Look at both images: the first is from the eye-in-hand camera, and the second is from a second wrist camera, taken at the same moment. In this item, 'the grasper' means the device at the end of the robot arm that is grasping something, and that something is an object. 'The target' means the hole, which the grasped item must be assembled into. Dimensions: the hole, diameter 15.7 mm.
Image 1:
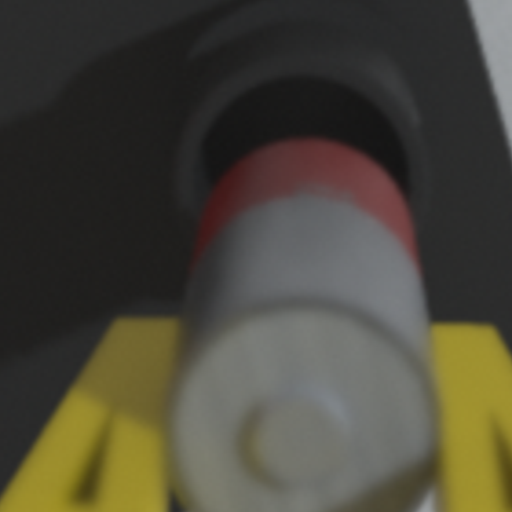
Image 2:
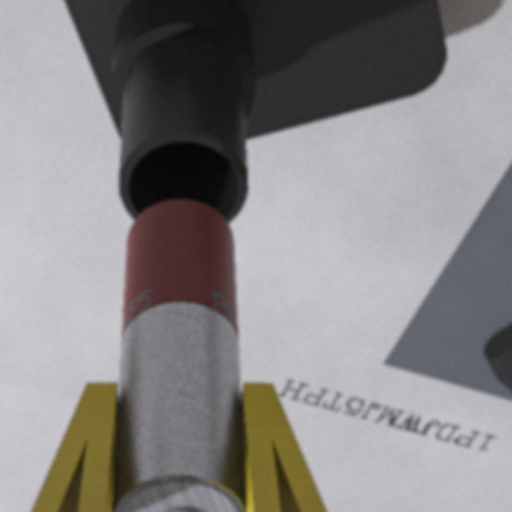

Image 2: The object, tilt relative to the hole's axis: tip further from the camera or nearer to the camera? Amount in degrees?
further, 1°

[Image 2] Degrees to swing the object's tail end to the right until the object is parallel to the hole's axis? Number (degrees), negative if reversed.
0

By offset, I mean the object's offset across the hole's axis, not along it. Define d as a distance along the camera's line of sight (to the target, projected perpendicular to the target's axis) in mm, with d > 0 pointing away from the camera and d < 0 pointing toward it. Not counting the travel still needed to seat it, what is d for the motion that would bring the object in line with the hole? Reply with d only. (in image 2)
1.8
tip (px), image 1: (306, 244)
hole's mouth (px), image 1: (301, 183)
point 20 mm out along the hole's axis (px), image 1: (300, 230)
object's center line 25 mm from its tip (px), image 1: (304, 326)
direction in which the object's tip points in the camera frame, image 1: [0.00, -0.21, 0.98]
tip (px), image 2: (180, 243)
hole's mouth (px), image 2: (183, 188)
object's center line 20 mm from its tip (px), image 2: (180, 340)
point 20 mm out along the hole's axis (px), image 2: (183, 277)
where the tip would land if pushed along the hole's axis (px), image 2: (180, 178)
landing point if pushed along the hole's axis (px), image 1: (306, 208)
